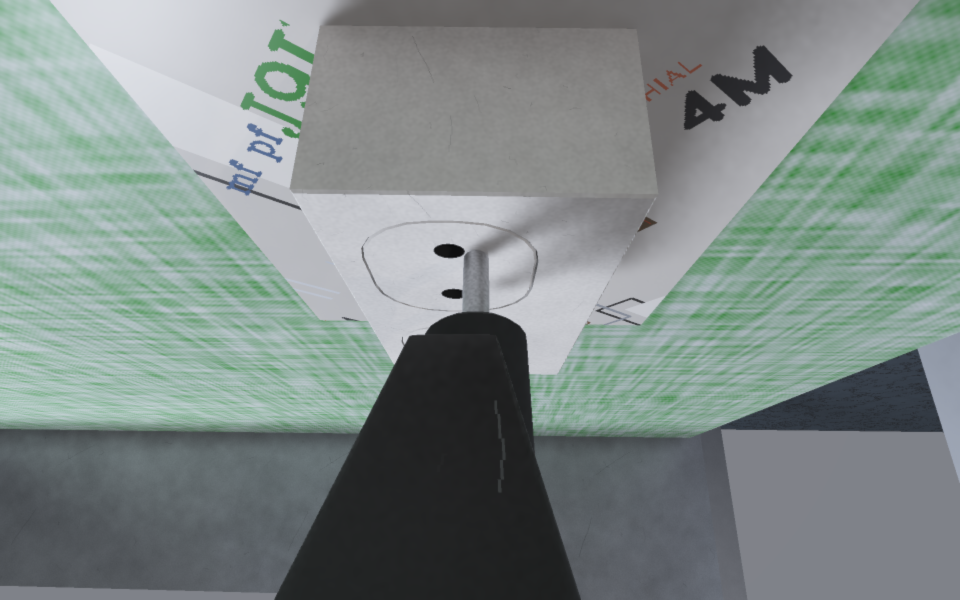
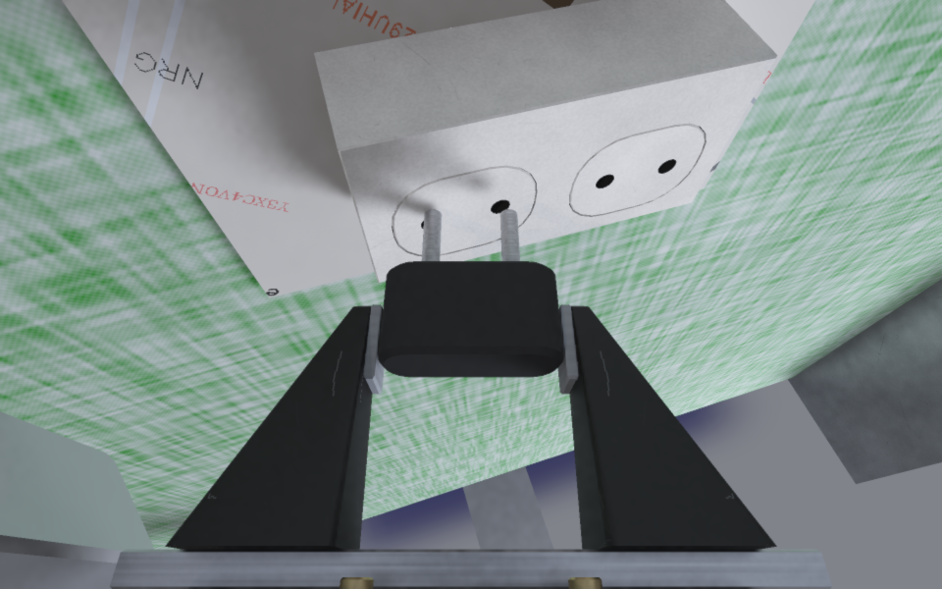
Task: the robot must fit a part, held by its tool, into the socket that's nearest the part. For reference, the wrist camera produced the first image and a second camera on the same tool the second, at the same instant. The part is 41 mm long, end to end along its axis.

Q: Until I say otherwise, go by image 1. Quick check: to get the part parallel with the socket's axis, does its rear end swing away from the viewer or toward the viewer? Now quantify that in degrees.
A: Away, 17 deg

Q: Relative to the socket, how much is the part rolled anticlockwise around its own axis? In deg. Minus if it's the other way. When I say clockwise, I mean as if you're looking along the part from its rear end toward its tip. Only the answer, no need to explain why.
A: 0

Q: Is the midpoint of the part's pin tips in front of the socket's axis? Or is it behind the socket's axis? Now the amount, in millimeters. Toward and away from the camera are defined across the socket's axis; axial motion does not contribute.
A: Behind, 0.1 mm

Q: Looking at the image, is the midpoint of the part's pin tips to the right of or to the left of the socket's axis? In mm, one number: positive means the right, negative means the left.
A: 4.7

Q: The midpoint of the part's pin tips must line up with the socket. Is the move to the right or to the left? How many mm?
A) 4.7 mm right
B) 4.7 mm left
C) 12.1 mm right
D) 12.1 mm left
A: B
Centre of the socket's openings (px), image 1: (452, 274)
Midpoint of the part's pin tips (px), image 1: (476, 292)
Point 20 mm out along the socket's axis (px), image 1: (447, 377)
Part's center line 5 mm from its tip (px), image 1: (476, 313)
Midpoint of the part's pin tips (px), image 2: (471, 213)
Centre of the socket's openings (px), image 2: (466, 215)
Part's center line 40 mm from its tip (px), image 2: (471, 360)
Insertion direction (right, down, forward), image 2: [-0.29, -0.83, 0.47]
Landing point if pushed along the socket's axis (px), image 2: (467, 203)
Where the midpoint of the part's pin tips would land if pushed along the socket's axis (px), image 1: (476, 275)
